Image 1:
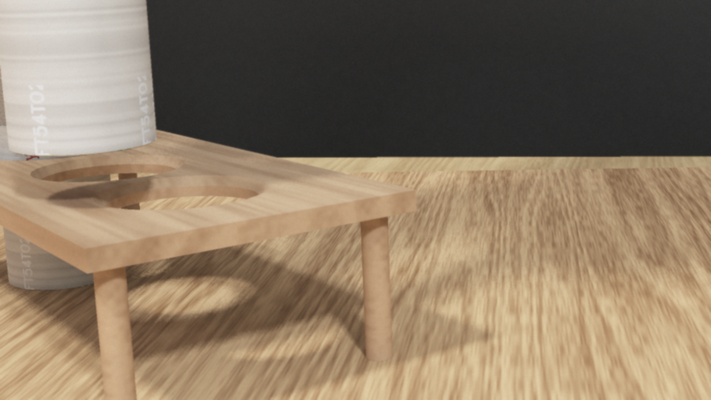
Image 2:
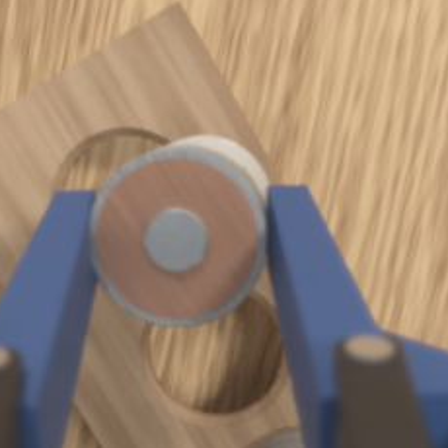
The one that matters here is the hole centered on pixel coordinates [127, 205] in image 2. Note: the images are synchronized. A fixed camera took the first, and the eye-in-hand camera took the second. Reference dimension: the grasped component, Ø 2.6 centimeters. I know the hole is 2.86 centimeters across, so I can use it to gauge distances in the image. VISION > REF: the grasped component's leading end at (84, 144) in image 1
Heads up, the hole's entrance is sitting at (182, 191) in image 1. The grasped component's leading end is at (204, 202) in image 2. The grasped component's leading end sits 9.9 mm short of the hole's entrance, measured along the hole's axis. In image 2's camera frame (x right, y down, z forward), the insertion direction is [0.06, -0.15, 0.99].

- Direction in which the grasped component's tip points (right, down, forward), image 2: [0.07, -0.15, 0.99]

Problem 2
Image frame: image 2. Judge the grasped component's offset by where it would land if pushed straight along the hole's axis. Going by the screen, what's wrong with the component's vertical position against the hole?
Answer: It's high

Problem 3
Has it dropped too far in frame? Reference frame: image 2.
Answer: No
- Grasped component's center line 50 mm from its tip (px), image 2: (176, 239)
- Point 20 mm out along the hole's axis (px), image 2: (110, 218)

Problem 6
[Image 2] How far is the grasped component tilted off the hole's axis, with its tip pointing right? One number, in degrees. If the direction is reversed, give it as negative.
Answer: 0

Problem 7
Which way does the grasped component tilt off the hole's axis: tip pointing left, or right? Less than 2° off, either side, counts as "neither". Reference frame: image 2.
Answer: neither
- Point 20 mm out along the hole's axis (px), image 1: (174, 83)
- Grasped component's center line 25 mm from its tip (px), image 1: (71, 4)
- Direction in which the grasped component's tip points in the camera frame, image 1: [0.04, 0.98, 0.21]

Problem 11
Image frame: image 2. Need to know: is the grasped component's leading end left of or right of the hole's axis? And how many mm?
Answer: Right, 16.7 mm

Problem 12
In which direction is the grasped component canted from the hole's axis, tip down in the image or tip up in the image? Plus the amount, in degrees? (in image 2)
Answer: 0°

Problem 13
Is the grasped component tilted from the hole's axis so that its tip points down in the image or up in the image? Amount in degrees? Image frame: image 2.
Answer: 0°
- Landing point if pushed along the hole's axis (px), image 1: (88, 198)
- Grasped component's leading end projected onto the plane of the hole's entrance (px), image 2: (208, 197)

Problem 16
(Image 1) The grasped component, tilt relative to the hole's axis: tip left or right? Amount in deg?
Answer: 0°
